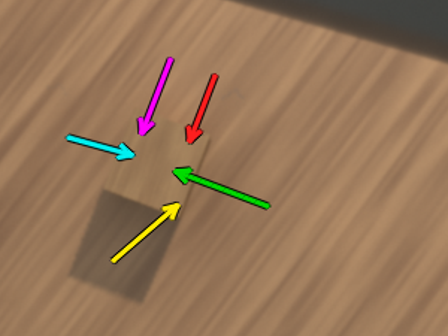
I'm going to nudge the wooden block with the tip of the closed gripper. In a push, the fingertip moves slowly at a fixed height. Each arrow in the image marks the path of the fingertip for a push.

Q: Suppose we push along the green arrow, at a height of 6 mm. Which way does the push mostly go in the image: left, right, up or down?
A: left

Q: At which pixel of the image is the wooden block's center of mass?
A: (158, 164)

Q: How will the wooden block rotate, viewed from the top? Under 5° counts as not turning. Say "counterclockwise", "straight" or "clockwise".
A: straight
